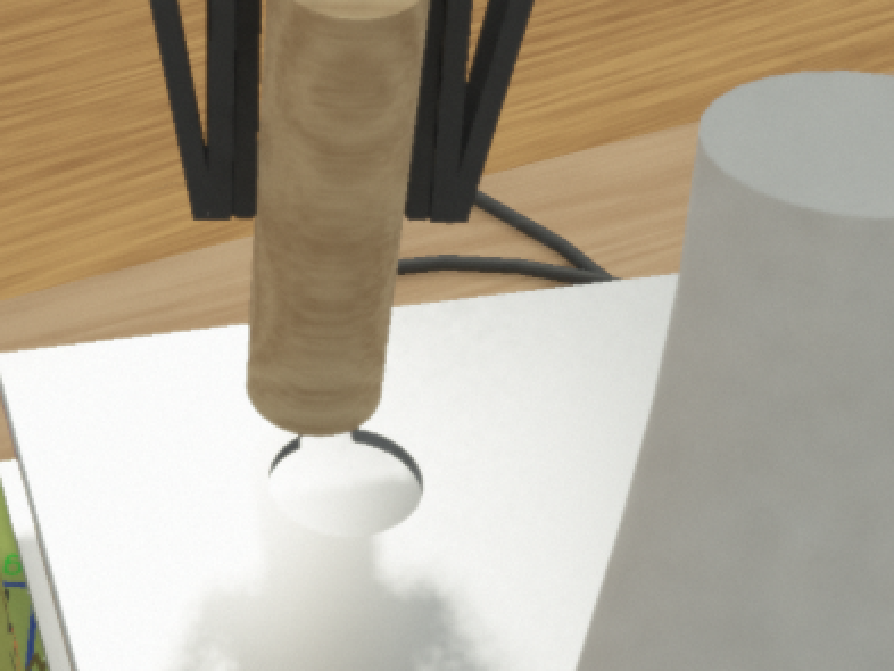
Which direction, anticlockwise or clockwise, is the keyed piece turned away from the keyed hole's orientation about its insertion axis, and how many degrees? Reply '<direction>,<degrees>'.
clockwise,10.9
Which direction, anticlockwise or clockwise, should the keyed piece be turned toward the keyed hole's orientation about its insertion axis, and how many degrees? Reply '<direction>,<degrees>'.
anticlockwise,10.9
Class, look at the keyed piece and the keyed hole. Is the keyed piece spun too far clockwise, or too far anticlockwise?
clockwise
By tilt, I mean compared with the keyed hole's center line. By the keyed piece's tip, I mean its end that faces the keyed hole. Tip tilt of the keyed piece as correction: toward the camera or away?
As correction, the tip should be tilted 2.2° toward the camera.
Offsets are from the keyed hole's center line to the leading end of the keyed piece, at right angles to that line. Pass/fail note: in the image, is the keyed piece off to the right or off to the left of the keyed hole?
Off to the left
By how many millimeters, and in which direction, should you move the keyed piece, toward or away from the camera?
6 mm toward the camera
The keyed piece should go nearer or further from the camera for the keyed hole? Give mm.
Nearer, 6 mm.
